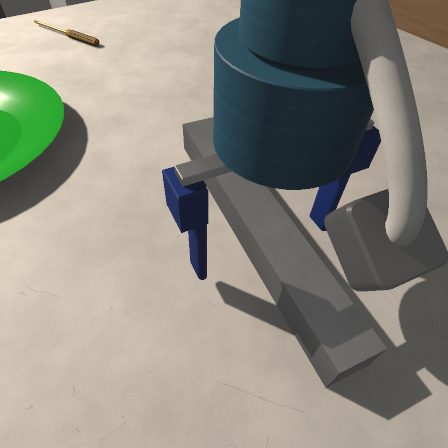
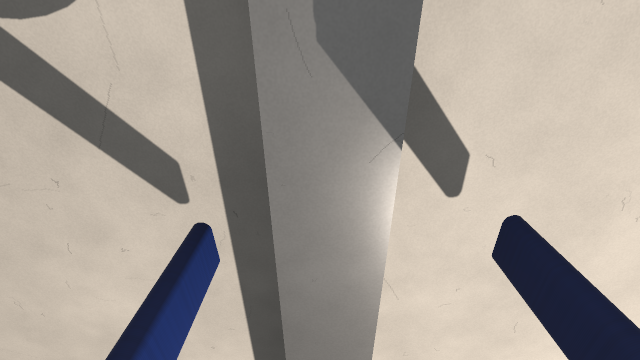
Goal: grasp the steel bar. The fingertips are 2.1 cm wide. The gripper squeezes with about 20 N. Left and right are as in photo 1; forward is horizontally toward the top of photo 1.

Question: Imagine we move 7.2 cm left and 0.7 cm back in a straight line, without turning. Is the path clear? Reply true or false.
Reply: false
